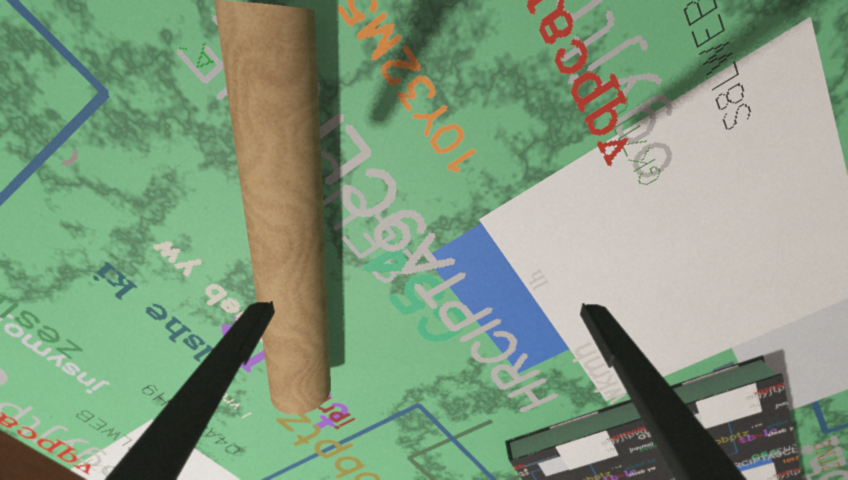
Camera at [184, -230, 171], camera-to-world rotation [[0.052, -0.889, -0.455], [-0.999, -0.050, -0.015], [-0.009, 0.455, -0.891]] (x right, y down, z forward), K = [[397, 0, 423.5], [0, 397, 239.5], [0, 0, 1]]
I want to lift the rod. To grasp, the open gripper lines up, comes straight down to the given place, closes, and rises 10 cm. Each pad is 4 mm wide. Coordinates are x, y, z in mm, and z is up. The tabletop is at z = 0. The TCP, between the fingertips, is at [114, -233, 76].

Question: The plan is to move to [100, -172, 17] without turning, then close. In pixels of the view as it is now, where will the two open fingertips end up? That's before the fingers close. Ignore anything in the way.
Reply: [184, 243] and [389, 244]

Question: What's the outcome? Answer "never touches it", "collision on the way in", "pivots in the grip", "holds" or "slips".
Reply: holds

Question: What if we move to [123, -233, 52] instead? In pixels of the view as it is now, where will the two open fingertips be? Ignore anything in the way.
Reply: [295, 239] and [562, 241]
